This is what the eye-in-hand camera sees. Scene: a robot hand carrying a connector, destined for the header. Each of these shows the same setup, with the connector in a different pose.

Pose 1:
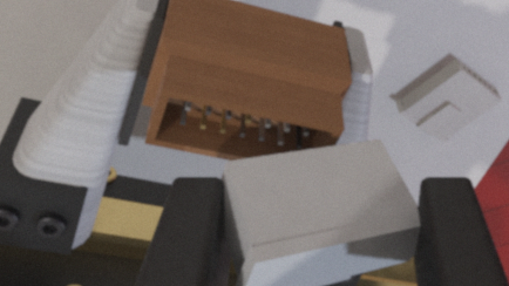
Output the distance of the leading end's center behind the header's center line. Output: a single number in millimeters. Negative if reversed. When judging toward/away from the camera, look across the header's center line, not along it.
2.0

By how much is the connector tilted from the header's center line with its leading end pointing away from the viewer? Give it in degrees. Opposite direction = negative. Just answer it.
-5

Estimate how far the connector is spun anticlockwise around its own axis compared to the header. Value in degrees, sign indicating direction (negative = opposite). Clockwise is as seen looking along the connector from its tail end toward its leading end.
5

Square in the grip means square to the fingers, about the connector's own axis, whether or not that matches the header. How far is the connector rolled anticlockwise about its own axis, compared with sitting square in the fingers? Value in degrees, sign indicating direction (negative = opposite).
-17

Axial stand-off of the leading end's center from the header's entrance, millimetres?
4.2 mm

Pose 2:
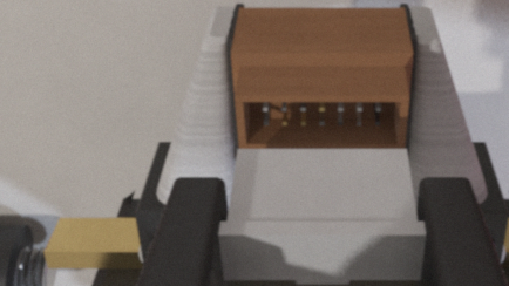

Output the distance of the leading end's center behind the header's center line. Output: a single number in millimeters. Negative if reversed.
-0.2

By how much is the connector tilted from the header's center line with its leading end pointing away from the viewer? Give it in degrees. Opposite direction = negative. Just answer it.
0

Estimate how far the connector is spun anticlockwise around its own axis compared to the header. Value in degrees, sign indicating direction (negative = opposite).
0

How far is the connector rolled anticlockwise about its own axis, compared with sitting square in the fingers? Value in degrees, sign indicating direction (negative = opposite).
0

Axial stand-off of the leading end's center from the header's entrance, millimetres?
9.5 mm

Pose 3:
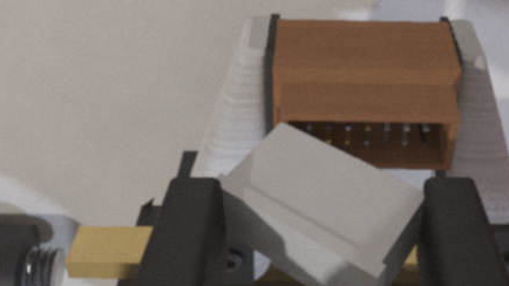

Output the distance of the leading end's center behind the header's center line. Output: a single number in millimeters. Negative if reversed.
-0.6

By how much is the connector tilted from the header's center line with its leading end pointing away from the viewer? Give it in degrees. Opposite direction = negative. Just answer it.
4

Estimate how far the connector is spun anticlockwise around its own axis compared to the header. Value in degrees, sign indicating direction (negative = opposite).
1

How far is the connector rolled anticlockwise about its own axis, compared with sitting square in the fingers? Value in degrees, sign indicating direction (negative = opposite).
0

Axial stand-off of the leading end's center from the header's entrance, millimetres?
6.7 mm

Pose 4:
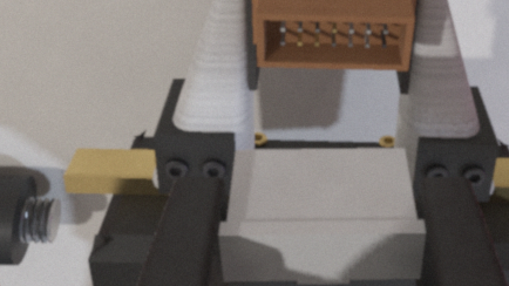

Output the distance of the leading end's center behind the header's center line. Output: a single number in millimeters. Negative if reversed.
4.5

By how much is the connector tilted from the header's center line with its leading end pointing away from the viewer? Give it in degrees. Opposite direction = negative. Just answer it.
0

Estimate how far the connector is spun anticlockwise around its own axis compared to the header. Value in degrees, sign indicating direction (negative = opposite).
1

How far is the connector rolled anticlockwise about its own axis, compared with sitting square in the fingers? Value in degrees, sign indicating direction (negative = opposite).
0

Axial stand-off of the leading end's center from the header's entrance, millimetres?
24.4 mm

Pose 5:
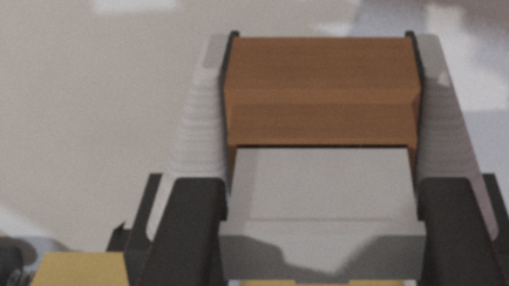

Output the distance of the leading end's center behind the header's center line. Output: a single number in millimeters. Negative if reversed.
0.0

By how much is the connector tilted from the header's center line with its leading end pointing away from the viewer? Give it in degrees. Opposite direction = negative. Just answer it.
0

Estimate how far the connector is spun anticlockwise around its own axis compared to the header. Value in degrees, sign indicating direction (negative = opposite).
0

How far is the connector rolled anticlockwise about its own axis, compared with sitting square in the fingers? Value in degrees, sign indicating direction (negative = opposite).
0

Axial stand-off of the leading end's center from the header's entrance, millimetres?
0.4 mm

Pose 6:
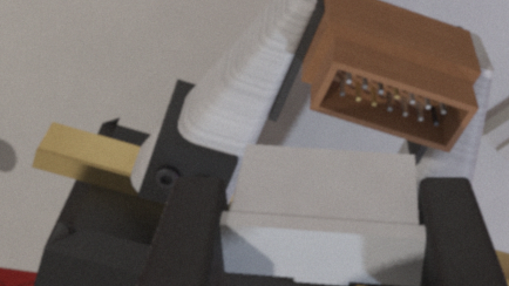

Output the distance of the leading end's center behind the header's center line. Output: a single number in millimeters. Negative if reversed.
-5.1

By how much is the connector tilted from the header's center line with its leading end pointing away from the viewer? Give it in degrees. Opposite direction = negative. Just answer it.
2

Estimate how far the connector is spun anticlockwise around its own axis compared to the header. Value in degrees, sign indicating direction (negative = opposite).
21

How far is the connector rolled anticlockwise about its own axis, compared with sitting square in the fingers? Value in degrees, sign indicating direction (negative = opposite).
-1

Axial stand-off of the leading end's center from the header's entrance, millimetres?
18.4 mm
